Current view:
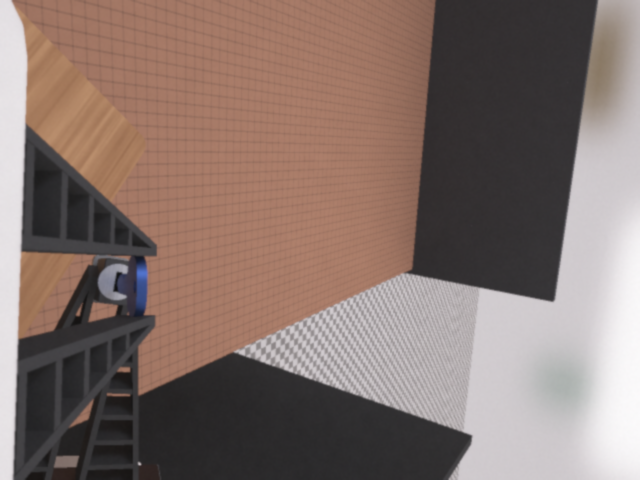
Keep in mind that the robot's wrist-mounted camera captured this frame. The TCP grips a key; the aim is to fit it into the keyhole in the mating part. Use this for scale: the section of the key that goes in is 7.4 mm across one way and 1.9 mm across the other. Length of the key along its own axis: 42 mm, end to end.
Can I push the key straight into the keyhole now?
No. Turn the key 8° clockwise, as seen from its rear end. Then slide it straight in.
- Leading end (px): (120, 282)
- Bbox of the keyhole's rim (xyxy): [112, 271, 122, 292]
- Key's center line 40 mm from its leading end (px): (141, 287)
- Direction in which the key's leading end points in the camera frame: [-0.49, 0.04, 0.87]

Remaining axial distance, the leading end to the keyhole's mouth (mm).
Hard to tell when looking along the axis: probably 0 to 16 mm. A look from the side would settle it.
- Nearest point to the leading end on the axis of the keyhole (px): (120, 282)
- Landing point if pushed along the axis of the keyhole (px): (117, 281)
